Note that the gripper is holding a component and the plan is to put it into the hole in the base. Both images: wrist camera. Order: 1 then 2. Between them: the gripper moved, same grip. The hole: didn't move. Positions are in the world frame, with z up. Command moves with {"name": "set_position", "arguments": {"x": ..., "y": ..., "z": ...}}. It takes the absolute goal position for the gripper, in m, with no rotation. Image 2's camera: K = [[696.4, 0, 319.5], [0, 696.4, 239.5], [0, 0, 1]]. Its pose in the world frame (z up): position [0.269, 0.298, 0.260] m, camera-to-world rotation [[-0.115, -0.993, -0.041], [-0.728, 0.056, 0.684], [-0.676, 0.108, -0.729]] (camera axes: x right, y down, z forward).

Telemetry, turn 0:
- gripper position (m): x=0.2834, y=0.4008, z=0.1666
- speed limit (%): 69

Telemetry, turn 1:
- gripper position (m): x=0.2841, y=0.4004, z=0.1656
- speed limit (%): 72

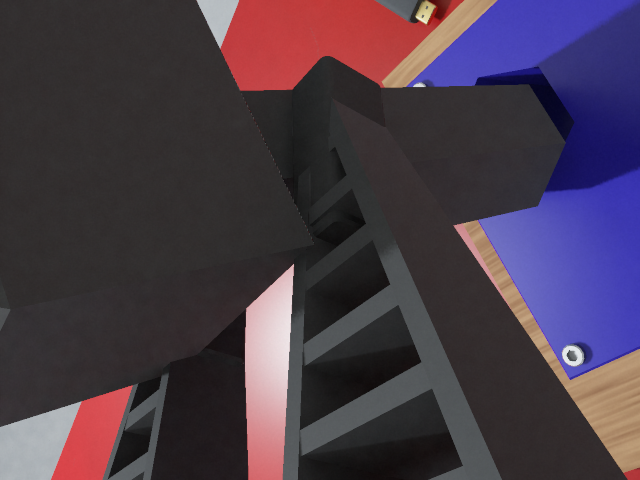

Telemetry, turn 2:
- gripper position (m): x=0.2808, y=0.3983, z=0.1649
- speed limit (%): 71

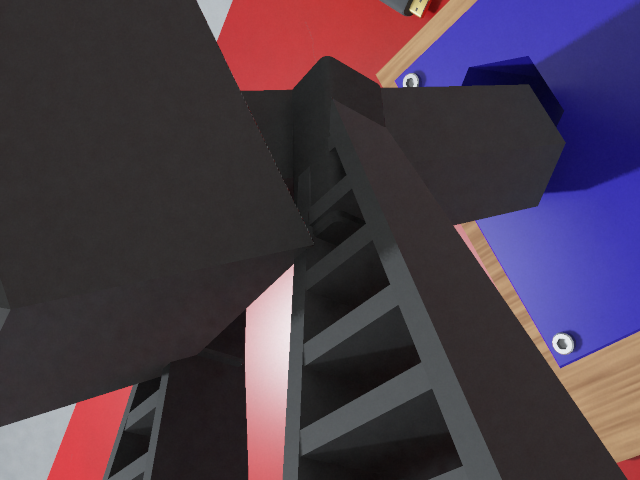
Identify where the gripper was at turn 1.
x=0.2841, y=0.4004, z=0.1656
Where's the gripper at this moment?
x=0.2808, y=0.3983, z=0.1649
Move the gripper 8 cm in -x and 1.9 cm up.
{"name": "set_position", "arguments": {"x": 0.2008, "y": 0.3983, "z": 0.1839}}
